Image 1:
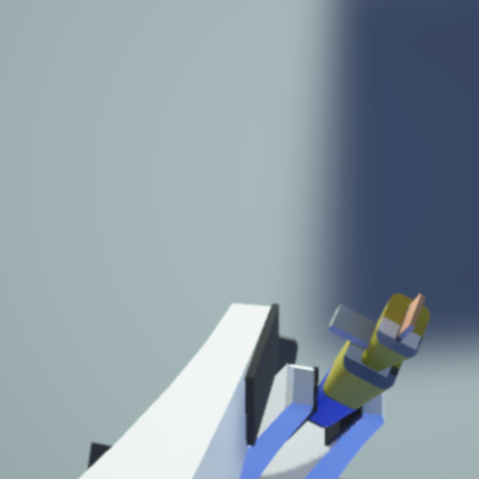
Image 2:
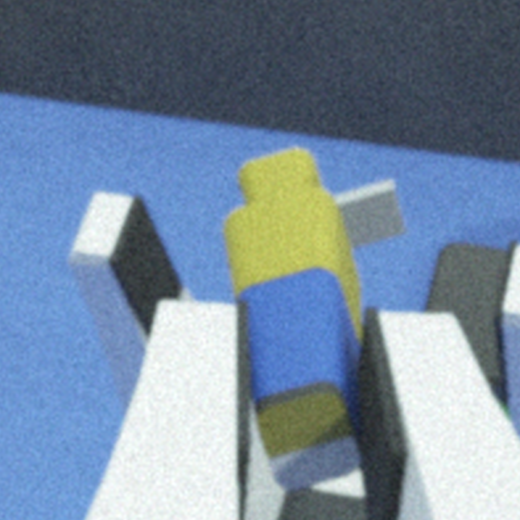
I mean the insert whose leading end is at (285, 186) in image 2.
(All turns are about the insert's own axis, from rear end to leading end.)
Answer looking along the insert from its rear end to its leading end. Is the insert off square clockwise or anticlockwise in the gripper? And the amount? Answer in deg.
21 degrees anticlockwise

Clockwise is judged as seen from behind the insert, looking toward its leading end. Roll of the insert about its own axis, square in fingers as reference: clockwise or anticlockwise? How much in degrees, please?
21 degrees anticlockwise

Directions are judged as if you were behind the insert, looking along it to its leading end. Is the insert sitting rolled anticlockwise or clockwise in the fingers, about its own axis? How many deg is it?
21 degrees anticlockwise
